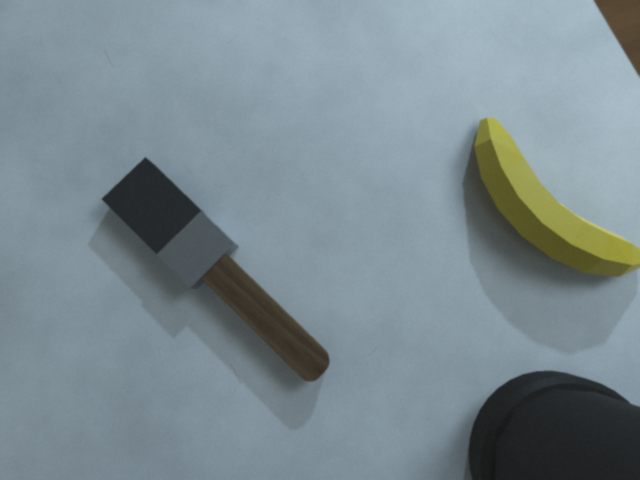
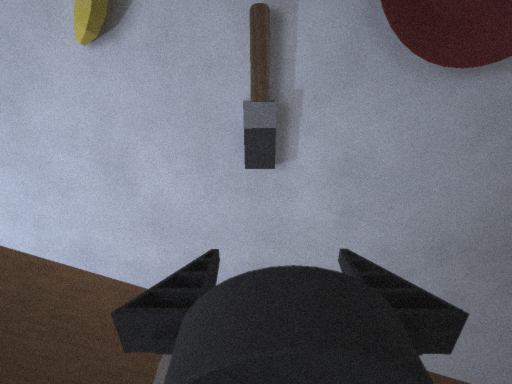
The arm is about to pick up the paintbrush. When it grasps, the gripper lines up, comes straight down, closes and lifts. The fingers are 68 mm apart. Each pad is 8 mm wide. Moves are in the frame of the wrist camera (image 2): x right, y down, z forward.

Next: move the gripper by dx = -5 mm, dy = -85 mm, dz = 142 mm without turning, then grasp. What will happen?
It's held firmly, and lifts cleanly.
